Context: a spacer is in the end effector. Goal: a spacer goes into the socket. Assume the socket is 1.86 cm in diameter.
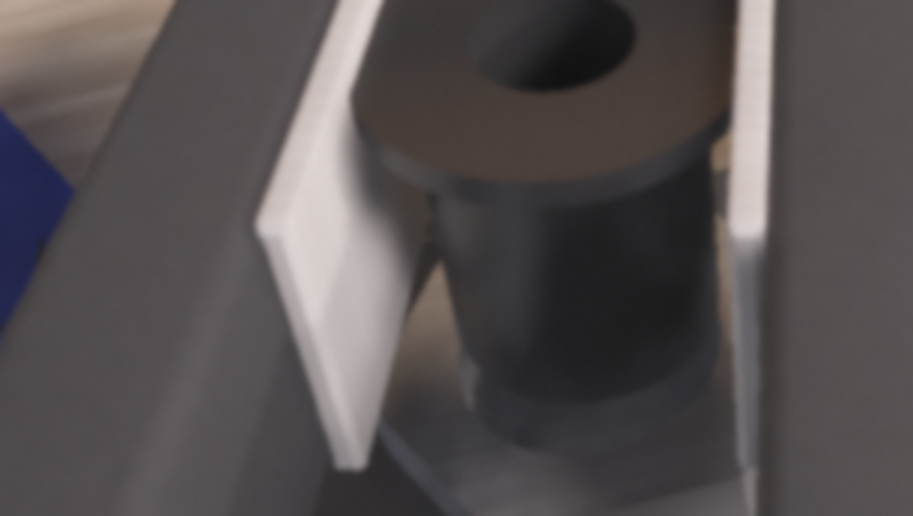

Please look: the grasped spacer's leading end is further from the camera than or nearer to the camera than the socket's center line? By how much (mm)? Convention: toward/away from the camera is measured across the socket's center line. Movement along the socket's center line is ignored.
Further, 0.4 mm

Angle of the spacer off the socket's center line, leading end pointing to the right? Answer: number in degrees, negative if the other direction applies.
-6

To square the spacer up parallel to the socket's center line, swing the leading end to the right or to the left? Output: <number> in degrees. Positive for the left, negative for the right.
-6

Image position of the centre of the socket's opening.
(590, 341)

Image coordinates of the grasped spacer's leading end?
(588, 297)

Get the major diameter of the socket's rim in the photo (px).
269 px

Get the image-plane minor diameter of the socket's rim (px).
208 px

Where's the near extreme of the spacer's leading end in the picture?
(619, 397)

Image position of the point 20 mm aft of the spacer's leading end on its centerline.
(557, 73)

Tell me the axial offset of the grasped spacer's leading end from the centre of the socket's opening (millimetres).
4.1 mm

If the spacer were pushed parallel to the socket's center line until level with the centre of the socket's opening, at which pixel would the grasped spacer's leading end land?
(599, 333)

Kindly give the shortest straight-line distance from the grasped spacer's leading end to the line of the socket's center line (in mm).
0.9 mm
